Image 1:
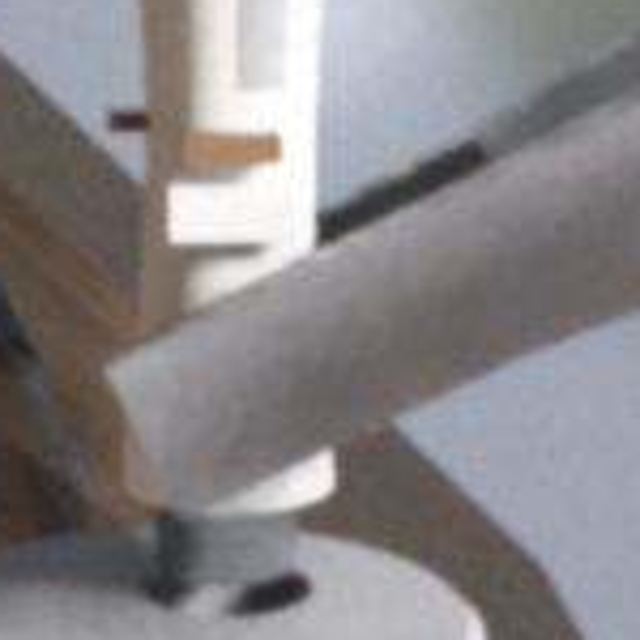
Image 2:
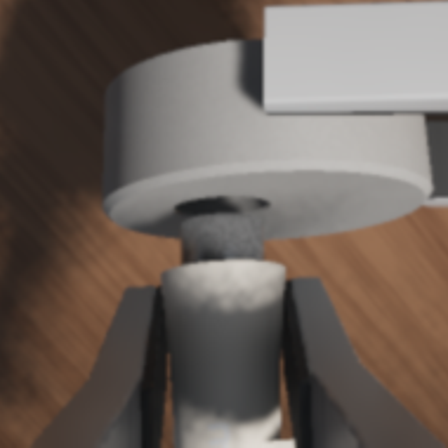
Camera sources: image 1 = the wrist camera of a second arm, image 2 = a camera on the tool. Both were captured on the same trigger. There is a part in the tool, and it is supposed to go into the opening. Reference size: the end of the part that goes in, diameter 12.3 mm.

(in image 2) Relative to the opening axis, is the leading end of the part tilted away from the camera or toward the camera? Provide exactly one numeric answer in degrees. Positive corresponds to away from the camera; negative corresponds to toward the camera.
0
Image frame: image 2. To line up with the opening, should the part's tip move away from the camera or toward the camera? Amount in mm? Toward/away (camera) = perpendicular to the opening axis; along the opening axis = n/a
0.0 mm
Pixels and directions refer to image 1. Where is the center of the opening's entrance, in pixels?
(227, 586)
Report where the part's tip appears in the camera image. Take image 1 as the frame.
(227, 562)
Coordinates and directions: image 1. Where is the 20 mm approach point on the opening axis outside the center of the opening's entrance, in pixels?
(228, 357)
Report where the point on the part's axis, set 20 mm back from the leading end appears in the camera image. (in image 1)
(228, 332)
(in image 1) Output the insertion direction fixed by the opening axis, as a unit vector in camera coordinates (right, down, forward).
[-0.01, 1.00, 0.06]
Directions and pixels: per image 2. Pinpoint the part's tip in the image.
(221, 222)
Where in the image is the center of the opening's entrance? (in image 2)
(221, 207)
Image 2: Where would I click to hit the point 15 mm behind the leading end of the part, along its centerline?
(224, 330)
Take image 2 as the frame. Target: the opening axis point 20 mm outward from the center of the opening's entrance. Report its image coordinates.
(225, 352)
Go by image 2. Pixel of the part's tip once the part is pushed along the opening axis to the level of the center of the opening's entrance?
(221, 207)
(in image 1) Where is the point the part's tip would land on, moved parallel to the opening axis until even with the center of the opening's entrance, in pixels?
(227, 586)
